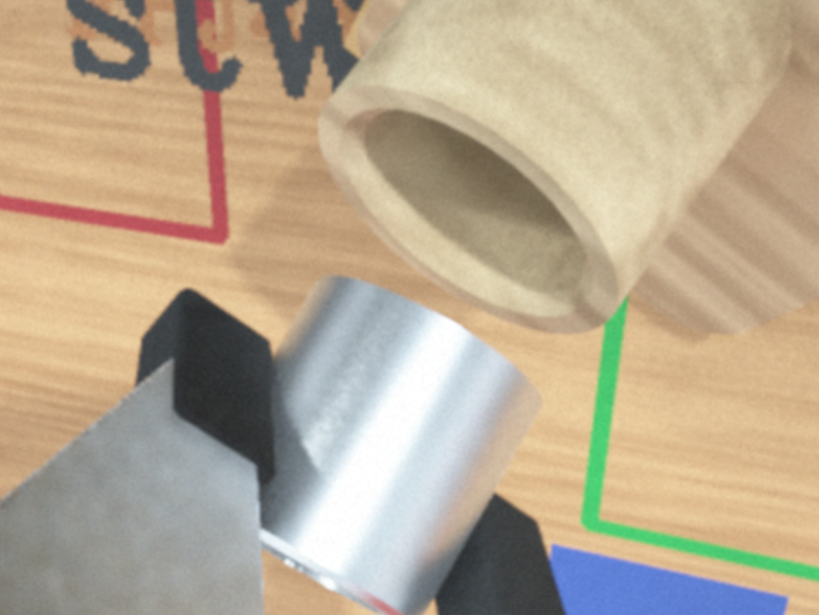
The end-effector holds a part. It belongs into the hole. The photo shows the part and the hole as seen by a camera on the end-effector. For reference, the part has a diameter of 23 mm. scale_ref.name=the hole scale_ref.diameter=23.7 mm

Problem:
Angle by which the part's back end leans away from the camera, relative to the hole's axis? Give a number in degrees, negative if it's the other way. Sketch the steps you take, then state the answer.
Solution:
If it were straight, the part would be seen about 70° from end-on
It's seen about 77° from end-on
Its back end leans 77 - 70 = 7° farther from the camera, so its leading end points closer to the camera
Final answer: +7
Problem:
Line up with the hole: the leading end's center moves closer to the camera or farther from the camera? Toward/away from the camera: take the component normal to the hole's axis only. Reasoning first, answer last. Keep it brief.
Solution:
Leading end at x=427, y=345, hole at x=461, y=217
Gap along the axis ≈ 10.9 mm
Pushed straight in, it lands at x=495, y=254
Its miss has a component of 9.4 px farther from the camera
Scale that way ≈ 4.81 px/mm
Offset = 9.4 / 4.81 = 2.0 mm
Final answer: Closer
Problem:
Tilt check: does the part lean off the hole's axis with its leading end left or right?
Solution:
Left
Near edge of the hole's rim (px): x=497, y=165
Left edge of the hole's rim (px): x=356, y=140
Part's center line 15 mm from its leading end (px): x=344, y=489
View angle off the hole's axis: 65°
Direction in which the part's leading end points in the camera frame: [0.50, -0.86, 0.10]
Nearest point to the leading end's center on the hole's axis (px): x=392, y=309
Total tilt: 10°
